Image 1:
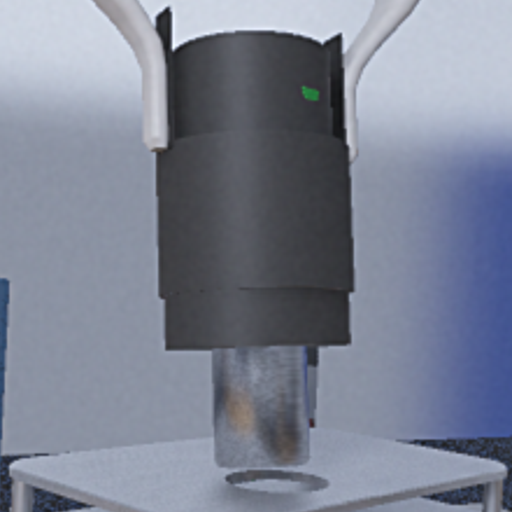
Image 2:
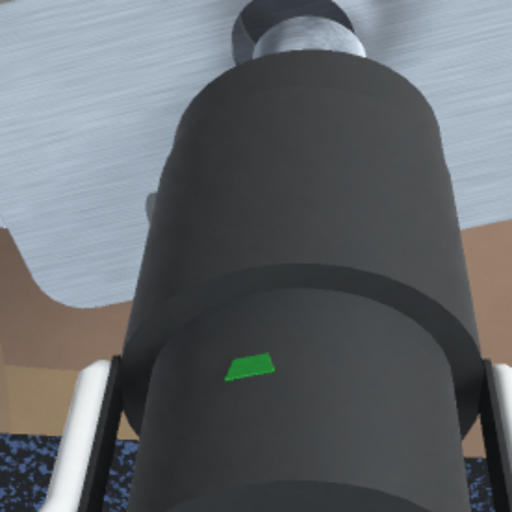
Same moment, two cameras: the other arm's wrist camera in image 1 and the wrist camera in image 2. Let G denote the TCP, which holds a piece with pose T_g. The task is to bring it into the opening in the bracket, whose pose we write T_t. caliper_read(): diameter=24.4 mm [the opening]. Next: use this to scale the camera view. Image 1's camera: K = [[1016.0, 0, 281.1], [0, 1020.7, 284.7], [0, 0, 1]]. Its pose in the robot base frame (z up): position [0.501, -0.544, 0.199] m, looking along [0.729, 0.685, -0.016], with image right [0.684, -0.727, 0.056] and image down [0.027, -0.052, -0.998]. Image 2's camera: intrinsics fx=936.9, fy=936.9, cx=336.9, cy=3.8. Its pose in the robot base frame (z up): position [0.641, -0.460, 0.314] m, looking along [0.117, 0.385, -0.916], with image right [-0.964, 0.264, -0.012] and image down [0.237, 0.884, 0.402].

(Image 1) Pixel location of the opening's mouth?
[277, 480]

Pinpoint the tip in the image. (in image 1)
[262, 464]

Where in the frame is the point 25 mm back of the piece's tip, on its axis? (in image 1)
[259, 355]

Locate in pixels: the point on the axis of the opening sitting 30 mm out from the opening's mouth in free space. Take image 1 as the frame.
[284, 350]

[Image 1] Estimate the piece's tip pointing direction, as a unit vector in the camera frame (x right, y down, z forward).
[0.03, 1.00, -0.08]

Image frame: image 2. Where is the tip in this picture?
[309, 62]

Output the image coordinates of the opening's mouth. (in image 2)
[293, 45]

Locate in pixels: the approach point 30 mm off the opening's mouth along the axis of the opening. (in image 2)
[283, 126]

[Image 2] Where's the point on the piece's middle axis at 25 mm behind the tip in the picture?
[307, 147]

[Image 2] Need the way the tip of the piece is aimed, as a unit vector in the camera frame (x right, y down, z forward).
[-0.01, -0.51, 0.86]

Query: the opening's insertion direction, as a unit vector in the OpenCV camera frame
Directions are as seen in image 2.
[0.01, -0.40, 0.92]

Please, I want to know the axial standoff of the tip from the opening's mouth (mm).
4

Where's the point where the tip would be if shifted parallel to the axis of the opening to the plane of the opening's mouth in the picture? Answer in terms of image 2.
[309, 54]

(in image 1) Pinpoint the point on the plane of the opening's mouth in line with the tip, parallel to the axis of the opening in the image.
[261, 479]

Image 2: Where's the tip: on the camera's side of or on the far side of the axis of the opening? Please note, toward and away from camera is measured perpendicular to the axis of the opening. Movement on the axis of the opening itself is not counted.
far side

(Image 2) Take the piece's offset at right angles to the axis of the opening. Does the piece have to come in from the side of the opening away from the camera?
Yes

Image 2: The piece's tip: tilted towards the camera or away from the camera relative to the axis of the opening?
towards

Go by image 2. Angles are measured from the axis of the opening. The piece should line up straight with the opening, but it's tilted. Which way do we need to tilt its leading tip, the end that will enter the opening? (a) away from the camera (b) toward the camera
a

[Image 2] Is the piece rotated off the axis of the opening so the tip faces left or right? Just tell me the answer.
left

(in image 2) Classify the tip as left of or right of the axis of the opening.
right

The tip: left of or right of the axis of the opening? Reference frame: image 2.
right

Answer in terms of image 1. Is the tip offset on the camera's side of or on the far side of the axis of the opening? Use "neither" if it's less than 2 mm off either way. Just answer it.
neither
